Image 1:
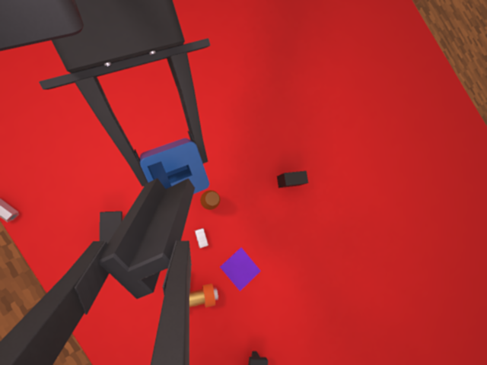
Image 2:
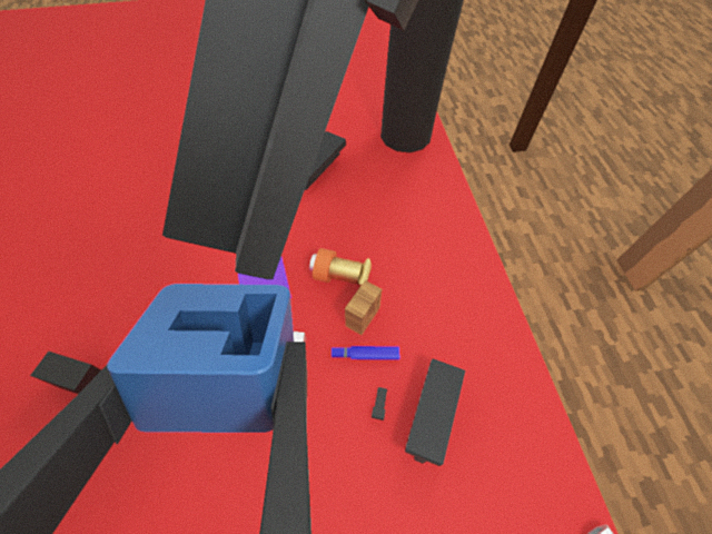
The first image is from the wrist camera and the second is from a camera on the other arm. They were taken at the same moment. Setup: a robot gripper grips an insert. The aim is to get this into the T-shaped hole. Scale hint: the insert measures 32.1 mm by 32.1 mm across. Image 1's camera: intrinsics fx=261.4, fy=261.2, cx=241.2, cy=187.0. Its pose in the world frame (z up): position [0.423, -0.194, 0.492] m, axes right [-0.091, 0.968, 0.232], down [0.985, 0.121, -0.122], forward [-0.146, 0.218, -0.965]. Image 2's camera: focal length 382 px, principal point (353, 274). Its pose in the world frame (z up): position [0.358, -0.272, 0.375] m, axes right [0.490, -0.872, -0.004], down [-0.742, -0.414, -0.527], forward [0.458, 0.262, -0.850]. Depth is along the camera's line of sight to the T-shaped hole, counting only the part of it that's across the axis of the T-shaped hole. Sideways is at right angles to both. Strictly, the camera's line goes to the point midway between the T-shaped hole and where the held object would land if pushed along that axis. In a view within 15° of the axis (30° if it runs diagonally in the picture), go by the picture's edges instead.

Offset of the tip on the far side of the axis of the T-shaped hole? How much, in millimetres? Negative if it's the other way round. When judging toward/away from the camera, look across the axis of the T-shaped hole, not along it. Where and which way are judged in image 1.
2.7
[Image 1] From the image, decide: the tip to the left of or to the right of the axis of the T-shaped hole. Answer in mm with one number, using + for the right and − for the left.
-3.5
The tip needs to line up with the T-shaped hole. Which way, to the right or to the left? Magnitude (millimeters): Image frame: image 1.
Right, 3.5 mm
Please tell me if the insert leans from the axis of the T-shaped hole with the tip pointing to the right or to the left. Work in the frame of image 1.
Right
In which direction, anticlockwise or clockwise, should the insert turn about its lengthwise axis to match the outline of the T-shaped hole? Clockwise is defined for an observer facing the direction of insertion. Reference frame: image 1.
Clockwise
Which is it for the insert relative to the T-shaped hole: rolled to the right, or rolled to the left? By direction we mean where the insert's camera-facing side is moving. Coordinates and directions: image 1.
Left
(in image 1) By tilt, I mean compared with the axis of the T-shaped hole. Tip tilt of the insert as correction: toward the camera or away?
As correction, the tip should be tilted 3° away from the camera.
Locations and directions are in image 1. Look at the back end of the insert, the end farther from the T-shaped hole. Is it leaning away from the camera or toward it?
Away
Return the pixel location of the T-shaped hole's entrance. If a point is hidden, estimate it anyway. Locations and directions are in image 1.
(172, 176)
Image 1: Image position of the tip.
(174, 190)
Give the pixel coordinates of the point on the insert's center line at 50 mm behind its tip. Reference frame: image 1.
(159, 228)
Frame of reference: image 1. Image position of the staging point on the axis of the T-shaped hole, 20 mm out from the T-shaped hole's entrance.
(176, 182)
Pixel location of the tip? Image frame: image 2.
(219, 244)
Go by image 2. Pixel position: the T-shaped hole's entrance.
(221, 320)
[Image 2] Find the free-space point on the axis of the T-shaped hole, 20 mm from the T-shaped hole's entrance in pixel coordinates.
(211, 272)
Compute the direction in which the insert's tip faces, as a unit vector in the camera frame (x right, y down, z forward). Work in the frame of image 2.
[-0.38, 0.82, 0.44]
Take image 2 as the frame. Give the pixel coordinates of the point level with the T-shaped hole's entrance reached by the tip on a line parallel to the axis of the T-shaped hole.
(233, 315)
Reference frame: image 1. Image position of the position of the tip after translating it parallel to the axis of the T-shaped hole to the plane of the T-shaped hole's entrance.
(170, 180)
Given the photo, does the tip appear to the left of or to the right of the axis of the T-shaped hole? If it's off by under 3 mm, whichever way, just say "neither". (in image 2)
Right
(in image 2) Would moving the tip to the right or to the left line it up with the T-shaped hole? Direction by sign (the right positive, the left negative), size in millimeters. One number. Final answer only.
-4.2
